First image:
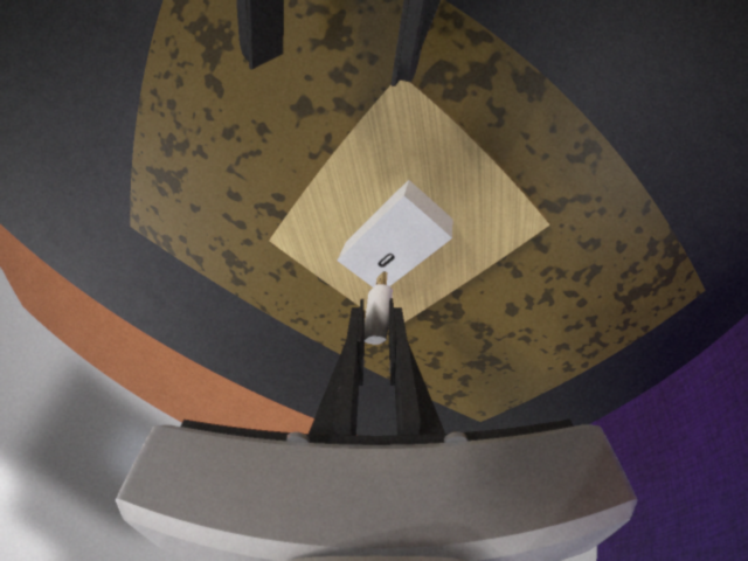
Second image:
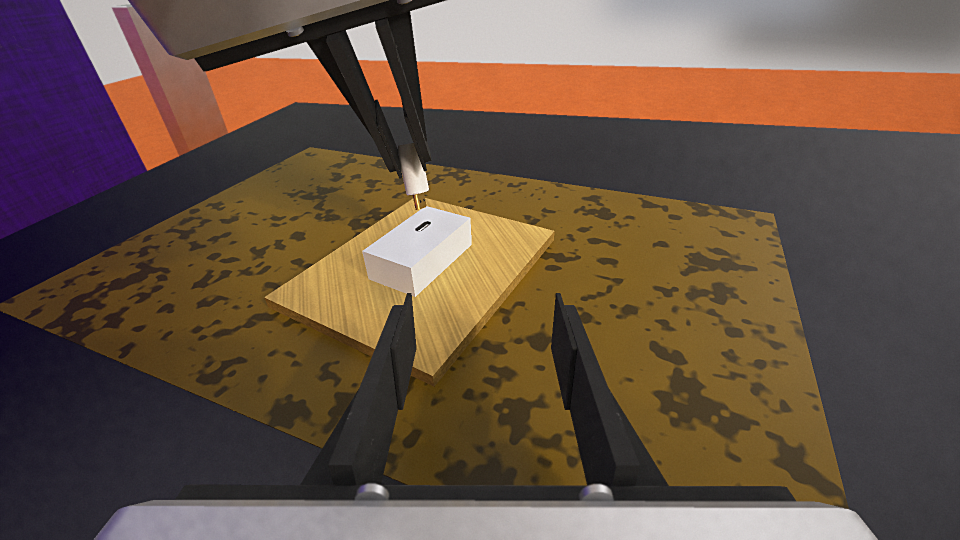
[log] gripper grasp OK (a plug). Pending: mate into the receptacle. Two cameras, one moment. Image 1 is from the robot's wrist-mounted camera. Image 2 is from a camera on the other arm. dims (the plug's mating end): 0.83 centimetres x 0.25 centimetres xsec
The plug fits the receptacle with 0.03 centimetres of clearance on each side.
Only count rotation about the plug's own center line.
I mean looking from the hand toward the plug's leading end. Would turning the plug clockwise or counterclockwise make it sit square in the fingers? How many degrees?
counterclockwise, 21 degrees
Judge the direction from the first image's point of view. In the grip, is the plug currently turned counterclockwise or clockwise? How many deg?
clockwise, 21 degrees
